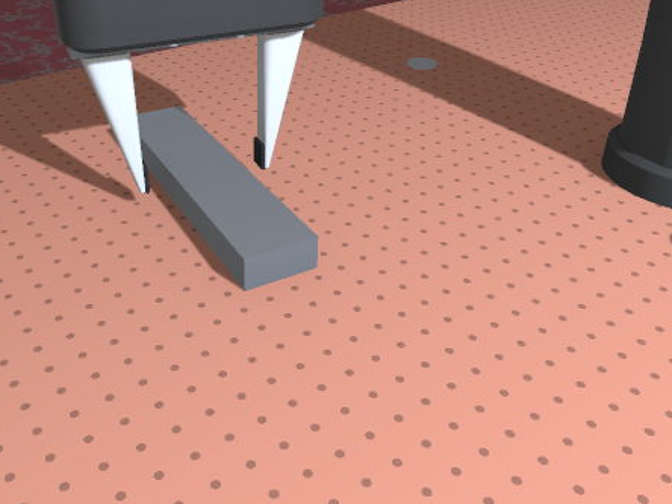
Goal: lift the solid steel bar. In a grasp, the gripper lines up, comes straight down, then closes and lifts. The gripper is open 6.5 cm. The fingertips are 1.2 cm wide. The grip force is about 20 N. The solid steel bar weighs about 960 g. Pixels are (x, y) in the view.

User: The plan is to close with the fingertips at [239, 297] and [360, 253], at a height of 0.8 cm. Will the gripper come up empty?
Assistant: Yes
